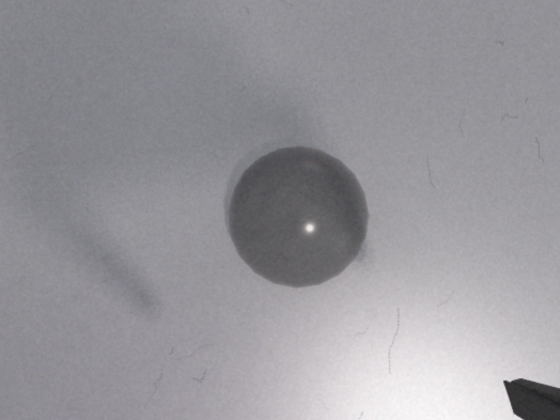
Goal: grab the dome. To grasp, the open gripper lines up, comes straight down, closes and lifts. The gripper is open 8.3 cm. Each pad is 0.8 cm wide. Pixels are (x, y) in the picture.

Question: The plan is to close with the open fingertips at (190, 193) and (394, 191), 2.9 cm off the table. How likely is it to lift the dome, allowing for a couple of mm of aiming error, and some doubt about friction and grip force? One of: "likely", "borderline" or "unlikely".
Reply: unlikely
